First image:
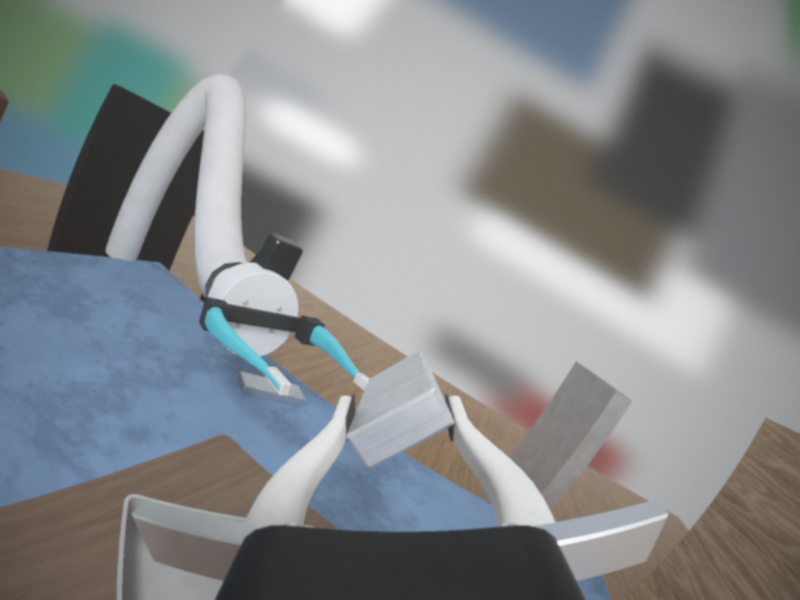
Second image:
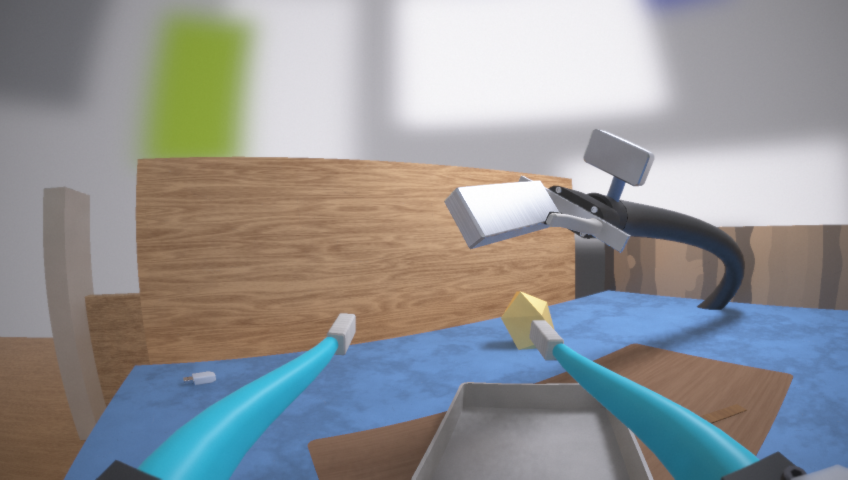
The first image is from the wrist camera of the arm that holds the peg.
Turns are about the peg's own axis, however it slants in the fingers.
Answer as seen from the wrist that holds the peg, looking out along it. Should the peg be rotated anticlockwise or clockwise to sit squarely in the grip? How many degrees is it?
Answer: Clockwise, 30 deg
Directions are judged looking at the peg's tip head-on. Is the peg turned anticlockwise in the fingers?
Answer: No
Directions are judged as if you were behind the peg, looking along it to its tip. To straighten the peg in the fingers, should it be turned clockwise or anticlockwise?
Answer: Clockwise
